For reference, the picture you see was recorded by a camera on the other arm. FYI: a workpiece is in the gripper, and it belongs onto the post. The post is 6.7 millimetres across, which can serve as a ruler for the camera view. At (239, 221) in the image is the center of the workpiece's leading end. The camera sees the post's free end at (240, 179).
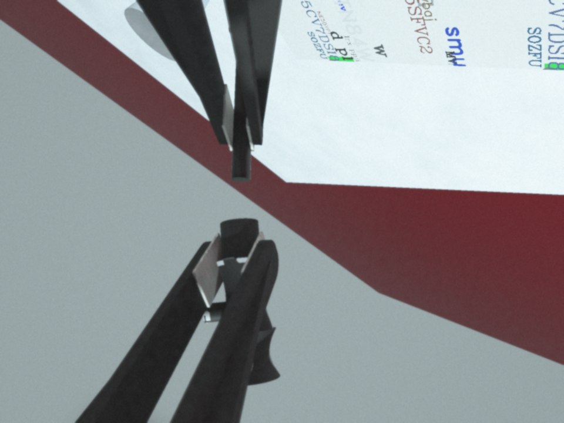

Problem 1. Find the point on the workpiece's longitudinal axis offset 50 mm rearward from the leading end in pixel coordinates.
(250, 377)

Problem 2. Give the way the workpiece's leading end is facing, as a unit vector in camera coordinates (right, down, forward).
[-0.10, -0.97, 0.20]

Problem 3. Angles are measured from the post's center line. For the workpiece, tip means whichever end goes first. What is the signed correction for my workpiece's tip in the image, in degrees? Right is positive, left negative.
6°

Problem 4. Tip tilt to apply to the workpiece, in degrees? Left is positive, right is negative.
-6°

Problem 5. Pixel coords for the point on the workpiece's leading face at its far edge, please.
(239, 225)

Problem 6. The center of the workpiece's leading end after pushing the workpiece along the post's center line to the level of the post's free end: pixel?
(240, 179)

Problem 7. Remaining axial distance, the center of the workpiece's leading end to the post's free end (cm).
1.5 cm

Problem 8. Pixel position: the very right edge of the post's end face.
(250, 180)

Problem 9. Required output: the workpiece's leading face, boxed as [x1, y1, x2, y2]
[219, 217, 258, 225]
